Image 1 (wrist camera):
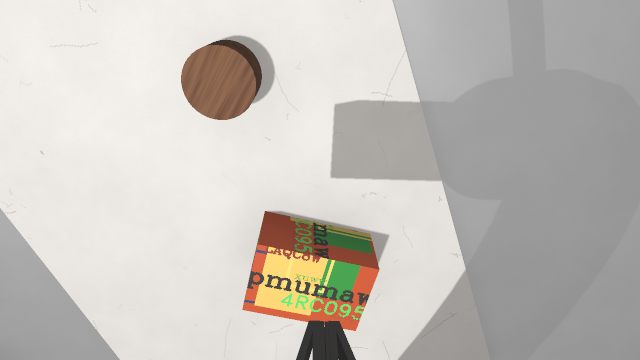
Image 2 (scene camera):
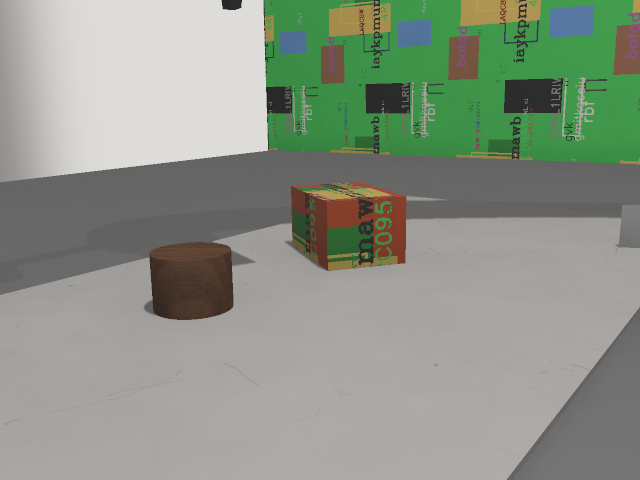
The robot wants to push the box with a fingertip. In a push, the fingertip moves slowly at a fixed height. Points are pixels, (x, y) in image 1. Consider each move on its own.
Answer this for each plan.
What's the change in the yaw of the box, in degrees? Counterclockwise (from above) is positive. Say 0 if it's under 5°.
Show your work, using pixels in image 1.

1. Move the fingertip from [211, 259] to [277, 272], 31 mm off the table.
Center of mass: [309, 269]
The line of the push goes through the center of mass.
That leaves almost no lever to turn it.
Answer: 0

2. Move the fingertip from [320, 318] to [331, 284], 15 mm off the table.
Center of mass: [309, 269]
Looking along the push, its line passes 20 mm right of the center of mass.
Pushing on the right turns it counterclockwise.
Answer: 18

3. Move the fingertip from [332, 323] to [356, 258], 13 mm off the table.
Center of mass: [309, 269]
Looking along the push, its line passes 31 mm right of the center of mass.
Pushing on the right turns it counterclockwise.
Answer: 43
